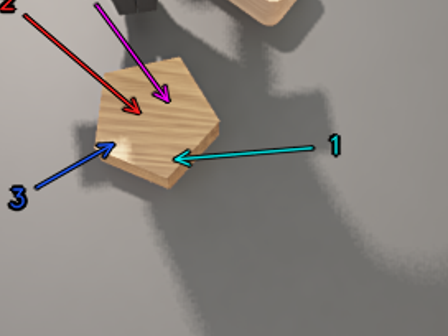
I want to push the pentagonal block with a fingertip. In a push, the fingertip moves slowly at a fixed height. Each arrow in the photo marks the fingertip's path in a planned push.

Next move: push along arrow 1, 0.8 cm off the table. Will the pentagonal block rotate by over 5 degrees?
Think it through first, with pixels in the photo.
The push goes from (312, 148) to (175, 159).
In the photo, it goes mostly left.
The center of mass is at (154, 122).
The push's line passes below the center of mass.
Pushing left, below the center of mass, turns it clockwise.
Answer: Yes
